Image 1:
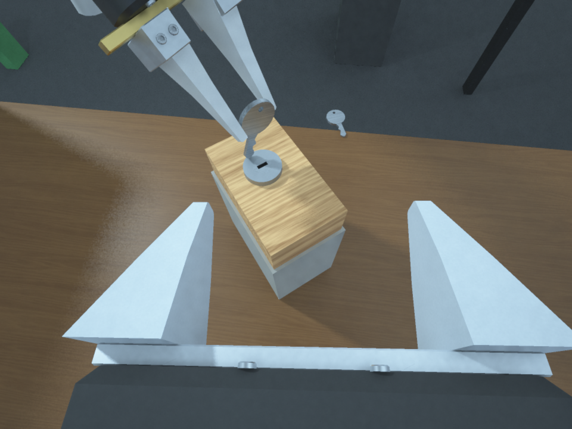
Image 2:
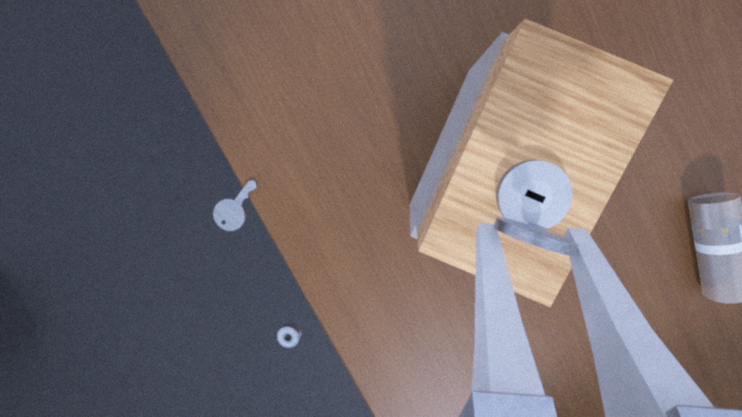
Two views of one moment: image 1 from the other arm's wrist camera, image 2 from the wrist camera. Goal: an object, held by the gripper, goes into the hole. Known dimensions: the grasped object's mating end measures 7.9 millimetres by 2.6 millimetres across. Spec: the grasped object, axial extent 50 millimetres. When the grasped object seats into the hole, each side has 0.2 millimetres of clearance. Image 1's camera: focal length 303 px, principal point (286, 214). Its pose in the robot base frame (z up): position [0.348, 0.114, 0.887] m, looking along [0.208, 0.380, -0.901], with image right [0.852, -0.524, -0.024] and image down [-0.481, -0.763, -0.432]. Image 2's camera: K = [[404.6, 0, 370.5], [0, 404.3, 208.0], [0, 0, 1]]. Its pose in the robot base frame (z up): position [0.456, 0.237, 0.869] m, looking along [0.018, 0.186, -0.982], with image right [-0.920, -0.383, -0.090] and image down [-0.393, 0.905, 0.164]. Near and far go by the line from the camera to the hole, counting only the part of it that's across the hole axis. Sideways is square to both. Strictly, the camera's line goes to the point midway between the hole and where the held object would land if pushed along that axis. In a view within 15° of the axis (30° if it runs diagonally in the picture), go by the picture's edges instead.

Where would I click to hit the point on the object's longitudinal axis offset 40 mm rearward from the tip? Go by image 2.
(534, 236)
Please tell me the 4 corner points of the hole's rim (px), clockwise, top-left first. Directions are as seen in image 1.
(256, 166), (266, 161), (268, 164), (258, 169)
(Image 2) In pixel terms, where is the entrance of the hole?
(535, 196)
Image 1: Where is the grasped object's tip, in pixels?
(247, 157)
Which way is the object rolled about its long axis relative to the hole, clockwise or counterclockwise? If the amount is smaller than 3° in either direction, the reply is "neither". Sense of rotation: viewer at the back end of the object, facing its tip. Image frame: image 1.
counterclockwise
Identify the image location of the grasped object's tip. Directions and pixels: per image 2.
(536, 227)
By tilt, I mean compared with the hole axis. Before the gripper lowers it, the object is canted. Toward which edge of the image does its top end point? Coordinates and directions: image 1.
Right
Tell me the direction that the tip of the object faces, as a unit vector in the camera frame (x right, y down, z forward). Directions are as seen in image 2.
[0.40, -0.03, 0.92]
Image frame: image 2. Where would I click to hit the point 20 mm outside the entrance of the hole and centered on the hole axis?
(552, 203)
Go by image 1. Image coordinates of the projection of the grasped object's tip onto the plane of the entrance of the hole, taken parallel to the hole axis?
(248, 158)
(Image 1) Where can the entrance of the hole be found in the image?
(262, 165)
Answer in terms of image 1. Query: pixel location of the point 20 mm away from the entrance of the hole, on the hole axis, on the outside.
(259, 148)
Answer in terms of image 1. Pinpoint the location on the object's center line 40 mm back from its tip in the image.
(258, 113)
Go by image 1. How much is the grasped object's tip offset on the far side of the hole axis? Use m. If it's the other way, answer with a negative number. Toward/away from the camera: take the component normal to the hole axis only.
+0.0089
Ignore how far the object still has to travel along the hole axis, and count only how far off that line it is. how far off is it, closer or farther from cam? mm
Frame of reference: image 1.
farther, 8.9 mm
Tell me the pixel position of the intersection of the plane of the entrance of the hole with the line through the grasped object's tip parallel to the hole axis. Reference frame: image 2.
(535, 227)
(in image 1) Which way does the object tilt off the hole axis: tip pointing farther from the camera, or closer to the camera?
closer
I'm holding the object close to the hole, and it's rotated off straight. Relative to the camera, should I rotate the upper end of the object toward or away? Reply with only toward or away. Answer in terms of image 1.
toward
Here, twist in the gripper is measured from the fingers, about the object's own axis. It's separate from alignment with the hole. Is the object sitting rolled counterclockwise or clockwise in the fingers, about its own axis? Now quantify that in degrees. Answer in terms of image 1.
clockwise, 16°
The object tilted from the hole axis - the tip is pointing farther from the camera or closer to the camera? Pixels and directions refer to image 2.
farther
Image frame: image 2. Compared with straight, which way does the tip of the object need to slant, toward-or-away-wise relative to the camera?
Toward the camera
